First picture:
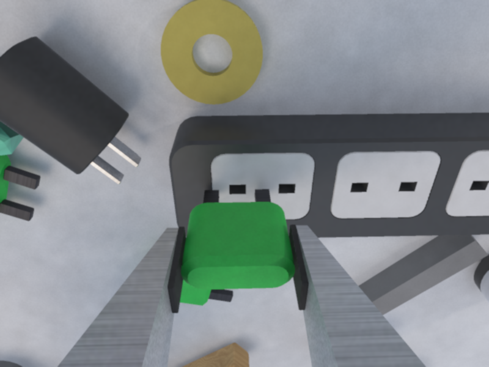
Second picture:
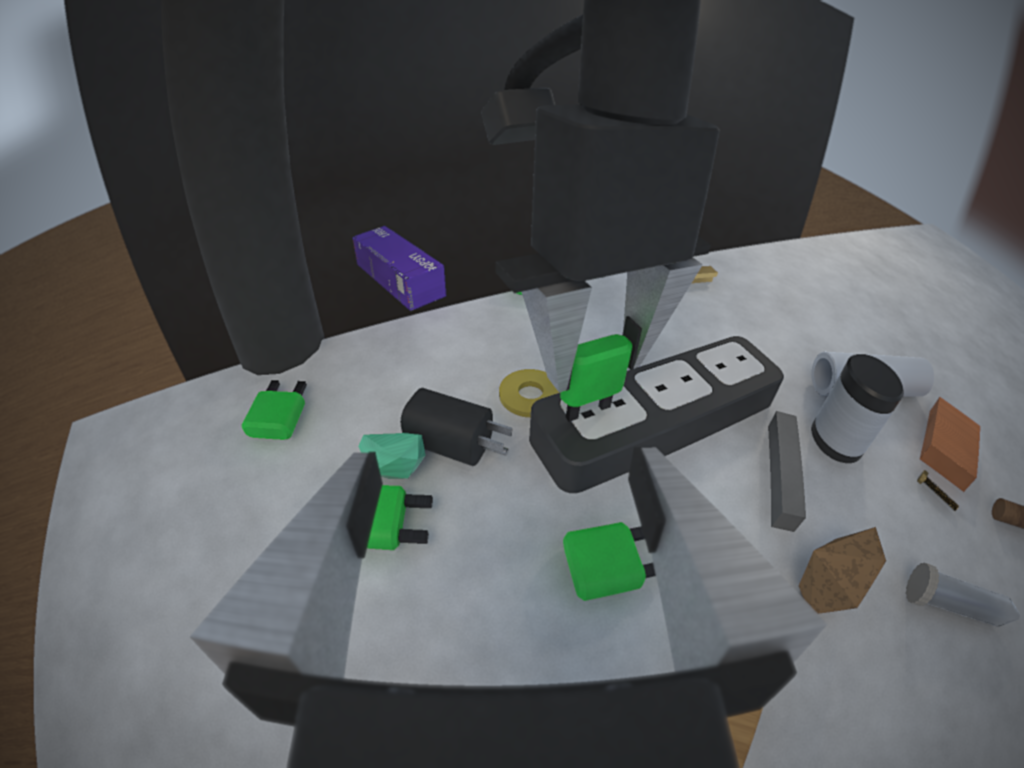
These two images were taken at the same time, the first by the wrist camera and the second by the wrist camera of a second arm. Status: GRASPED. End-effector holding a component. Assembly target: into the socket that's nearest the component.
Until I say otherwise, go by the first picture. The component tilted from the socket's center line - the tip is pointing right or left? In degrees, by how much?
0°
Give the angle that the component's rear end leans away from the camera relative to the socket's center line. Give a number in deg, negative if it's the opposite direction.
0
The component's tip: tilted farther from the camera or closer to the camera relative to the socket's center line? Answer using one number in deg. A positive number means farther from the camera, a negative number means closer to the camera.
0
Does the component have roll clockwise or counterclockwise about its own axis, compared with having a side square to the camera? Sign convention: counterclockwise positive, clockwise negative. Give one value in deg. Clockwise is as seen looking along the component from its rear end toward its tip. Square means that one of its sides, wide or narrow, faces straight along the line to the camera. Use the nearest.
0
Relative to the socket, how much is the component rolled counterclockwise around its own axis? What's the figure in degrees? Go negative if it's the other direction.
0
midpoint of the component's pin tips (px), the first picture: (236, 192)
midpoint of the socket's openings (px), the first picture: (262, 189)
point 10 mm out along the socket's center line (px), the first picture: (263, 202)
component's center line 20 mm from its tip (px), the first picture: (237, 221)
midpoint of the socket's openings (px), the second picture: (603, 408)
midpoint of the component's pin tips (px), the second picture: (588, 412)
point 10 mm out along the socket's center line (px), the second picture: (606, 396)
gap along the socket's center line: 1.6 mm
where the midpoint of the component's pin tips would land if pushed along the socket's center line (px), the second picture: (587, 414)
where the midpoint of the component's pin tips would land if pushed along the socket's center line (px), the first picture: (236, 190)
